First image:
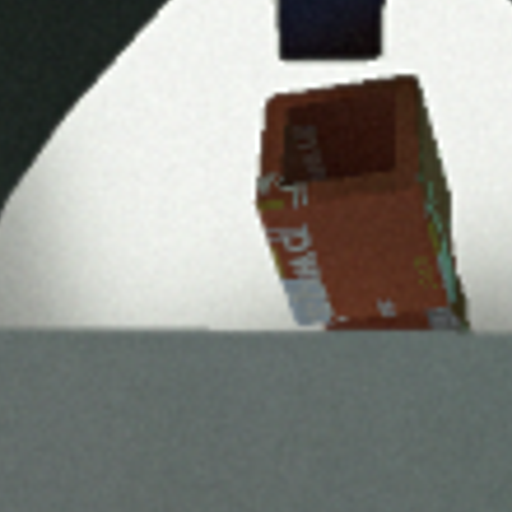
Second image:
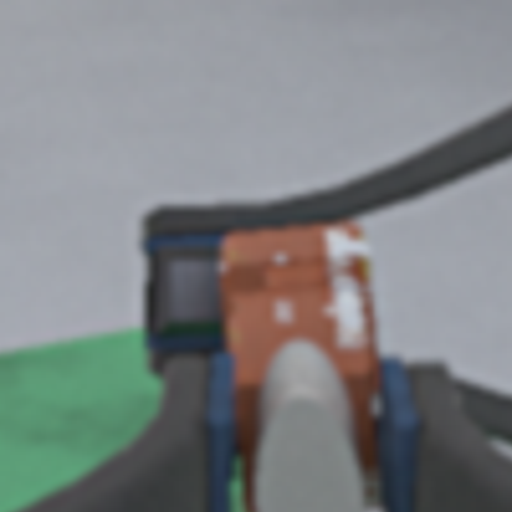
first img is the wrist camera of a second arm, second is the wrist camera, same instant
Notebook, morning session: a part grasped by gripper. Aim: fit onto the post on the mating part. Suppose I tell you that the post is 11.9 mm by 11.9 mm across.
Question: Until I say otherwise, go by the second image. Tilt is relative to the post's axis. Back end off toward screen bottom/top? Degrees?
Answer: Toward screen bottom, 15°

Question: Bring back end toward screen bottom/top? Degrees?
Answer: Toward screen top, 15°

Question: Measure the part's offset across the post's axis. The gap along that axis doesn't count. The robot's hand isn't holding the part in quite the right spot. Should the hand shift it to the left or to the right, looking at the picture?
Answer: It should shift it to the left.

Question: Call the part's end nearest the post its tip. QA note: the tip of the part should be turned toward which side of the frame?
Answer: Left

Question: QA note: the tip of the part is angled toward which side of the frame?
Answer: Right

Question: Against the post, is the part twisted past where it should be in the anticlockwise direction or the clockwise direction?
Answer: anticlockwise

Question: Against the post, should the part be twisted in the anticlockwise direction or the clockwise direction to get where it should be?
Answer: clockwise

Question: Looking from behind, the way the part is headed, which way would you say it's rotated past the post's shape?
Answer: Counterclockwise.

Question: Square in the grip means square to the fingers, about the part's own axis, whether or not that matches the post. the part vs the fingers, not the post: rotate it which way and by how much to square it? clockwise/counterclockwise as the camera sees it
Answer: clockwise, 6°

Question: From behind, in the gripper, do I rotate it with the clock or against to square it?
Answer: with

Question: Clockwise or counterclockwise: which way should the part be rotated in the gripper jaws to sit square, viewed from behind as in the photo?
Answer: Clockwise
